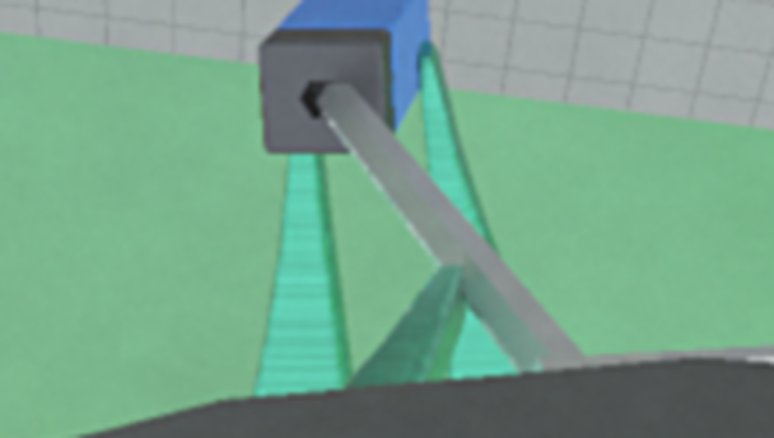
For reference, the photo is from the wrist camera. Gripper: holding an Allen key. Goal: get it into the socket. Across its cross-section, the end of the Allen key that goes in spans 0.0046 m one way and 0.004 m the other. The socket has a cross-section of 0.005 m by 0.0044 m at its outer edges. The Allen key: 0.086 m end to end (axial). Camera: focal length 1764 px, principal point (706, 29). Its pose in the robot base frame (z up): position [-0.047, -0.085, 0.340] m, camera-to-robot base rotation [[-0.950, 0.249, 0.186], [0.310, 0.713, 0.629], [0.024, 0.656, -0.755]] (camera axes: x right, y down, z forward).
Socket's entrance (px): (321, 99)
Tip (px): (337, 100)
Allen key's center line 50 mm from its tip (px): (449, 238)
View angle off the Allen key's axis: 17 degrees
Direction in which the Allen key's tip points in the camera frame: [-0.38, -0.19, 0.91]
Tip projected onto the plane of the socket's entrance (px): (339, 98)
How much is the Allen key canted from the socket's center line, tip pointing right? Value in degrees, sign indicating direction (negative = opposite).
-22
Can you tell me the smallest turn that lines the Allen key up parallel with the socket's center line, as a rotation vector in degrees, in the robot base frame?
[5, 19, 10]
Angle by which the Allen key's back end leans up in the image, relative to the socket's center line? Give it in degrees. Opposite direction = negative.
+1
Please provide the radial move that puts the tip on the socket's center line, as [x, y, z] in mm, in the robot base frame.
[1.8, -0.6, 0.0]
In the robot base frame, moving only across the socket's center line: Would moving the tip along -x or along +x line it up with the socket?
+x
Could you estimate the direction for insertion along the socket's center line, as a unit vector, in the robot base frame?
[0.13, 0.44, -0.89]
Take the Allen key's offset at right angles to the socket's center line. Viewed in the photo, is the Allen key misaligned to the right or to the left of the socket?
Right
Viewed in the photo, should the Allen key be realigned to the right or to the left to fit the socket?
Left
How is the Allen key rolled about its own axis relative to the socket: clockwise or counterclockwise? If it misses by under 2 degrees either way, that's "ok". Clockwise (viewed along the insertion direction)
Clockwise
